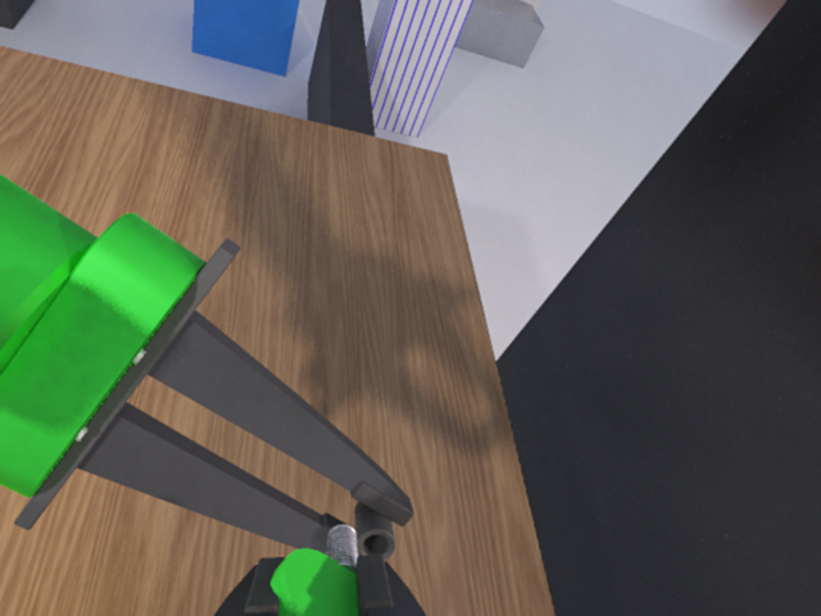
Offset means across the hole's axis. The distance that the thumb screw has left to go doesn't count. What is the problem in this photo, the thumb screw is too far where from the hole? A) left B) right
A

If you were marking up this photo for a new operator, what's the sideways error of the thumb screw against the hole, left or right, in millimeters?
Left, 11.9 mm

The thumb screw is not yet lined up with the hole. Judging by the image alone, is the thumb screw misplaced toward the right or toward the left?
Toward the left

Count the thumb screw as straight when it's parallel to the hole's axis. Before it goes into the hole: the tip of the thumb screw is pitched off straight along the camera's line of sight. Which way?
Away from the lens

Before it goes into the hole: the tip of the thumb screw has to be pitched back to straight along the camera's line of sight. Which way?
Toward the lens

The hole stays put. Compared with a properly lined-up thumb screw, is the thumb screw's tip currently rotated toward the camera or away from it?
The tip is rotated 3.2° away from the camera.

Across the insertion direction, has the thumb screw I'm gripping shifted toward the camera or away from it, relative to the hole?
It has shifted toward the camera.
